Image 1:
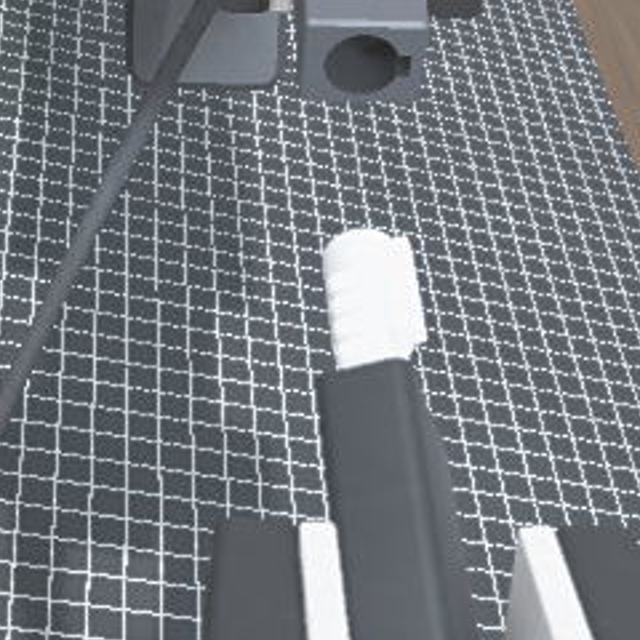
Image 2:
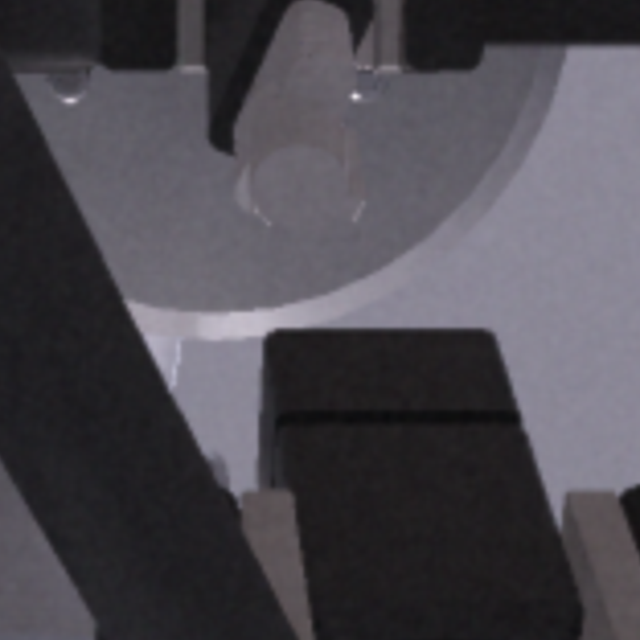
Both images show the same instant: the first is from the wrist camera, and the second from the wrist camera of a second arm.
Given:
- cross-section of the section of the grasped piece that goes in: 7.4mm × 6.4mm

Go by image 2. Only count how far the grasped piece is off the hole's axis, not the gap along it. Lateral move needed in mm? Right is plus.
1.6 mm
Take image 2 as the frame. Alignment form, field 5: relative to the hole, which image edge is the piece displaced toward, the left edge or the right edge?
Left edge
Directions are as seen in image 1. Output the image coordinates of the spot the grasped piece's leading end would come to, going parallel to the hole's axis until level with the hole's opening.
x=345, y=63
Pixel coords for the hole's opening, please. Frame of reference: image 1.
x=362, y=65
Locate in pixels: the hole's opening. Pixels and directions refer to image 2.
x=373, y=407
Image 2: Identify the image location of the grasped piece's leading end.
x=299, y=189
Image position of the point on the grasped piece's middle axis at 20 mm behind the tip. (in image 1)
x=387, y=446
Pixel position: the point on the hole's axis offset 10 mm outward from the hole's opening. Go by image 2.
x=352, y=311
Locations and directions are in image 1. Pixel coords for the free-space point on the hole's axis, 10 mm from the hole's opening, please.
x=368, y=134
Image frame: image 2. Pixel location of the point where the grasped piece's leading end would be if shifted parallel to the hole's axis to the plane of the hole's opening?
x=342, y=410
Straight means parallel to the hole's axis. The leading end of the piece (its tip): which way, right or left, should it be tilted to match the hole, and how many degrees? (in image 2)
Right, 3°
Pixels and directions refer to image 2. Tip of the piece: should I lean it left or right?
Right.
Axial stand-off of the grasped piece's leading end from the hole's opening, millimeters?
25.5 mm
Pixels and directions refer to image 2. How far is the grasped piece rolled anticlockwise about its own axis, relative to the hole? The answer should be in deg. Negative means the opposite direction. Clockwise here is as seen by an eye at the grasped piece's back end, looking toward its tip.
21
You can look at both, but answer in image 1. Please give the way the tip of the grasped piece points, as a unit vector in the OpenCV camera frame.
[-0.04, -0.75, 0.66]
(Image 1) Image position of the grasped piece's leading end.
x=359, y=254
